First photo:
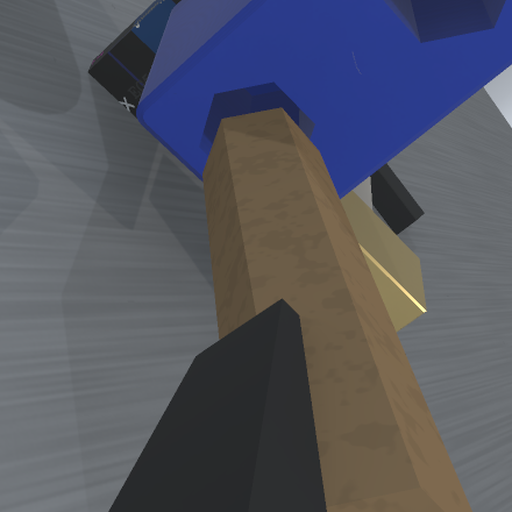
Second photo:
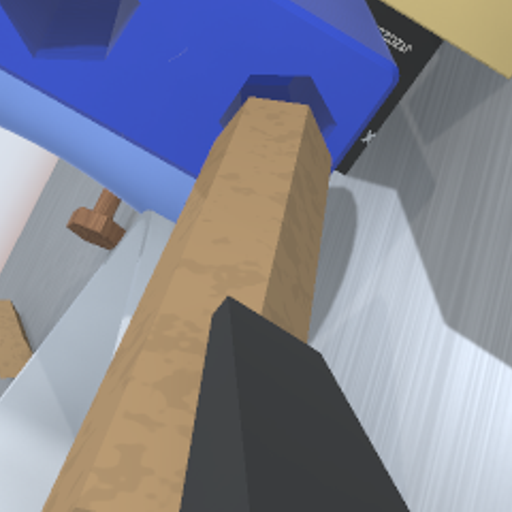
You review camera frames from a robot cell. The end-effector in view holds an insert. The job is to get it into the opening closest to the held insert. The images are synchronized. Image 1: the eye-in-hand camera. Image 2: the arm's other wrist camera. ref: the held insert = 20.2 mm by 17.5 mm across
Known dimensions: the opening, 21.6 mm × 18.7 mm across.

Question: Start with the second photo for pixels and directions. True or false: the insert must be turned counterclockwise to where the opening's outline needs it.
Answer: True

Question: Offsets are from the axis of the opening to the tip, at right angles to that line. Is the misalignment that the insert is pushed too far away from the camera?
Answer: No

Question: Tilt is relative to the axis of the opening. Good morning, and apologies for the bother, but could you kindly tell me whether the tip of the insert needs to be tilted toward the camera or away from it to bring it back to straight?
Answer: Toward

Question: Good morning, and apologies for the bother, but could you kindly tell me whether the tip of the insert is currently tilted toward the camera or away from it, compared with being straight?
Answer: Away

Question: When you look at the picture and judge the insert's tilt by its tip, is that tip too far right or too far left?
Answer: The tip is too far right.

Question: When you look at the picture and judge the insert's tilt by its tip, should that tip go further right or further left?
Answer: The tip should go further left.

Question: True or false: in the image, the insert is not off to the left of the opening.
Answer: False

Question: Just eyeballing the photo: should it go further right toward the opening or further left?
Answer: It should go further right.

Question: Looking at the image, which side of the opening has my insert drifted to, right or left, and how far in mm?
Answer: Left, 1.5 mm
